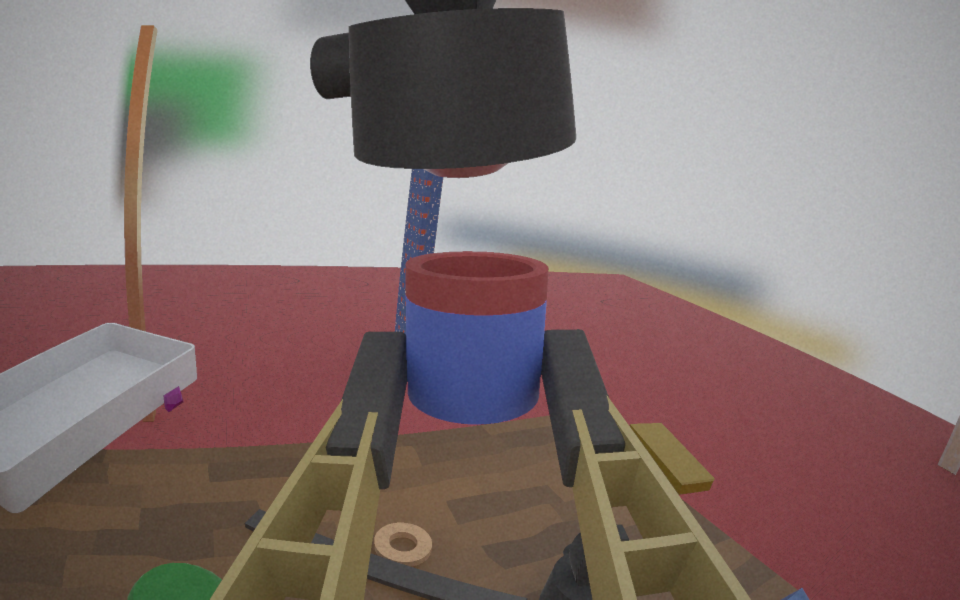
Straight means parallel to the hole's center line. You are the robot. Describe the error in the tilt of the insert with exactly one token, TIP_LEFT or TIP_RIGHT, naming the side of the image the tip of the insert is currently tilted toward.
TIP_RIGHT
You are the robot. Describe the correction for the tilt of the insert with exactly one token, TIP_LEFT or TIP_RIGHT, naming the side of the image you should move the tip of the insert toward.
TIP_LEFT
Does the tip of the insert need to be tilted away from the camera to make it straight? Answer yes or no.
no
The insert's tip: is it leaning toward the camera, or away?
away
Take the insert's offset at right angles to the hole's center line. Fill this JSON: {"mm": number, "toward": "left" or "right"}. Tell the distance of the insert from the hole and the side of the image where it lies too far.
{"mm": 2.9, "toward": "left"}
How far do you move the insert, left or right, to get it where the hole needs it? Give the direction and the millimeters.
2.9 mm right
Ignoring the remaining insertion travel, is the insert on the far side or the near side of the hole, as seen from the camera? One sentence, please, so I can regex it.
It is on the near side.
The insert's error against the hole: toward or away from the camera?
Toward
